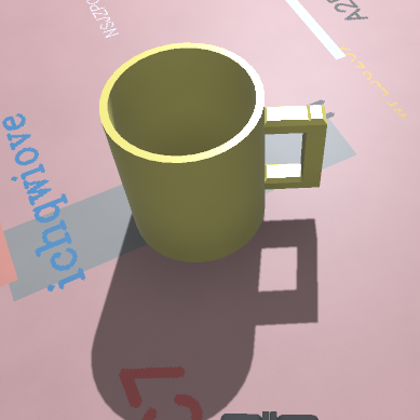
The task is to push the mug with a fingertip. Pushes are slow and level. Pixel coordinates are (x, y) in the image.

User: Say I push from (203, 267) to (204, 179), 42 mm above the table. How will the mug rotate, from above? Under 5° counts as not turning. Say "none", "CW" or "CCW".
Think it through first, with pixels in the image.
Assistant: In the image, it goes mostly up.
The center of mass is at (206, 164). Projected to the push's height, it's at (205, 155).
The push's line passes through the center of mass.
Pushing up, through the center of mass, slides it with almost no turn.
Answer: none
